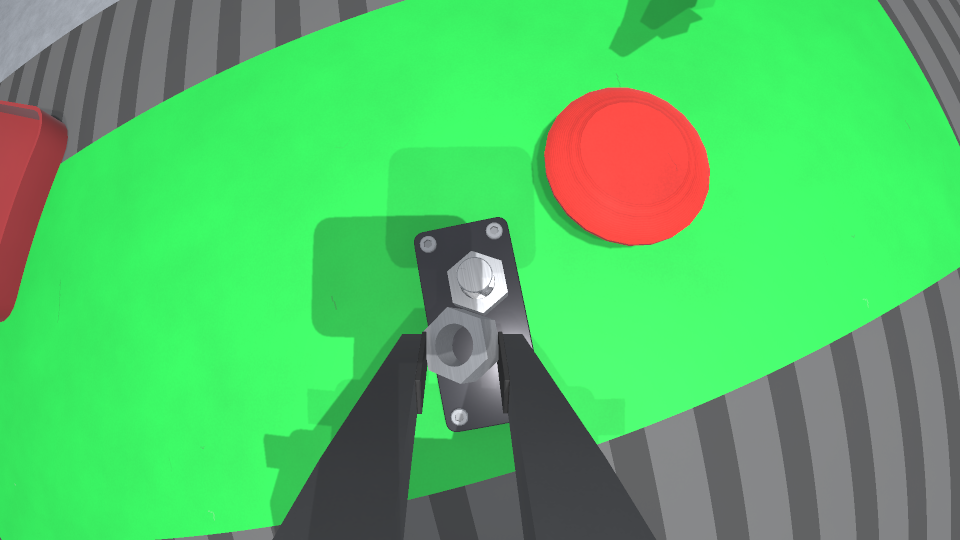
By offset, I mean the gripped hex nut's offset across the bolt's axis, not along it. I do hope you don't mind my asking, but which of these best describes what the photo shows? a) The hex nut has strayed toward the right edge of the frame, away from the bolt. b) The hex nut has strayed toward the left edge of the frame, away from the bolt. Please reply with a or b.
b

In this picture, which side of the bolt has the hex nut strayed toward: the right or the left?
It has strayed toward the left.

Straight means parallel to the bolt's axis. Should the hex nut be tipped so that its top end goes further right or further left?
right

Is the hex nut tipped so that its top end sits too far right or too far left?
left

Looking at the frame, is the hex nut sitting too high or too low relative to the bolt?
Too low
